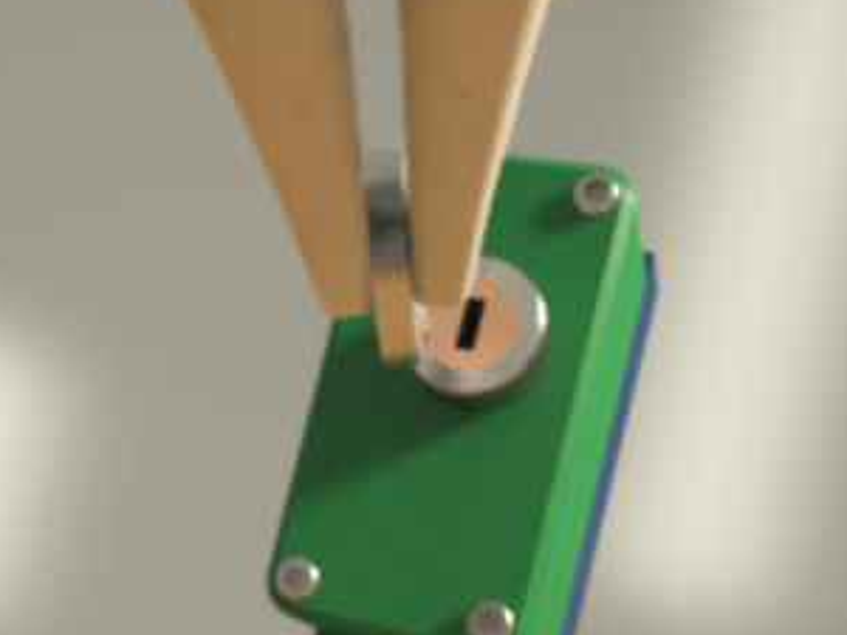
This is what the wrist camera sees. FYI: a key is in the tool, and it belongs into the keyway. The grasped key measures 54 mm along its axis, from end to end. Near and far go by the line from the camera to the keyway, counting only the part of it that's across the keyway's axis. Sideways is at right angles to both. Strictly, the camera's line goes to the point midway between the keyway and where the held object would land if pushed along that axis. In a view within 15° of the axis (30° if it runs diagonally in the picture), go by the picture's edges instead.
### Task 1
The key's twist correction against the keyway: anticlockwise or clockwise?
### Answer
The twist correction is clockwise.
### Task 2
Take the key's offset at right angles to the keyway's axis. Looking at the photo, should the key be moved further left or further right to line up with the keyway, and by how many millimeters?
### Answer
Further right, 6.2 mm
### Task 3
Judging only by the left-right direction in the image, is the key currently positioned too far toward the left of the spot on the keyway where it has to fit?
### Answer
Yes
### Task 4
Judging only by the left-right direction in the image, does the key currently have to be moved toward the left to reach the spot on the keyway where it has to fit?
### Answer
No
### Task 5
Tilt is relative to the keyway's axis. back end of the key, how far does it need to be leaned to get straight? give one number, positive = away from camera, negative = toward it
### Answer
+11°
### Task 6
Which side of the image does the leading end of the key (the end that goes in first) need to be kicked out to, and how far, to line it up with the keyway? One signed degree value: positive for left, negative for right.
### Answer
-3°
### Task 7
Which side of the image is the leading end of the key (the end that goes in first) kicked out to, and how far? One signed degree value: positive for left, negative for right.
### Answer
3°
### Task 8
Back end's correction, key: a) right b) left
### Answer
b
